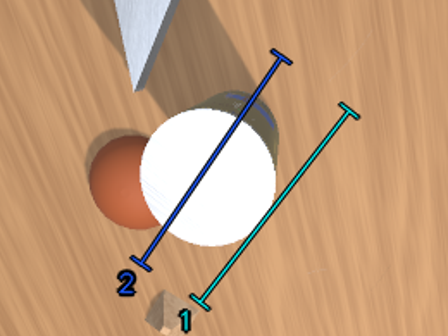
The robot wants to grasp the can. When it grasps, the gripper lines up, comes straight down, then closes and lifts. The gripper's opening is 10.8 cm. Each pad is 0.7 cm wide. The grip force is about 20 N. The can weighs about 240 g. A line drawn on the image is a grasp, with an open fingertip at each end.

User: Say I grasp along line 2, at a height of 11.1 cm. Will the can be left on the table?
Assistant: No
